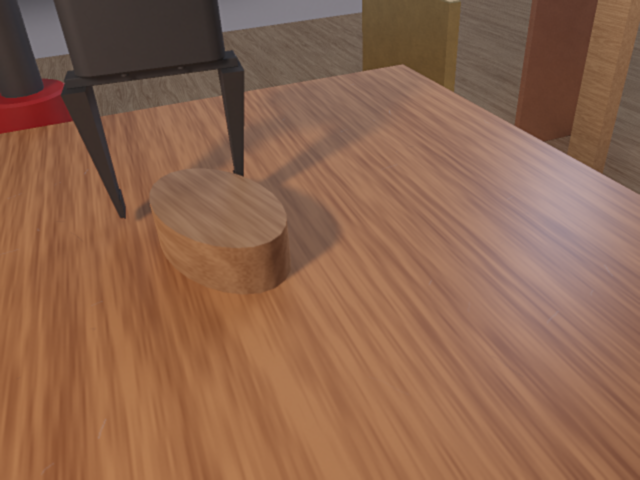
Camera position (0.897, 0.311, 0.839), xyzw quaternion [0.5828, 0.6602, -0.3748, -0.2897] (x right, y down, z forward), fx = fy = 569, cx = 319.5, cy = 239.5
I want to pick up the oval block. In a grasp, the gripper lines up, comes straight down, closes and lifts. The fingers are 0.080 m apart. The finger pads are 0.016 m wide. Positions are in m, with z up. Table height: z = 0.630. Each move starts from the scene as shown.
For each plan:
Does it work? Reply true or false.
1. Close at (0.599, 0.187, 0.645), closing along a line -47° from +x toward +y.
true
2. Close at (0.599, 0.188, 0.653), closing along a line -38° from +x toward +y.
true
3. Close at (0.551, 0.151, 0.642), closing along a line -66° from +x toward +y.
false
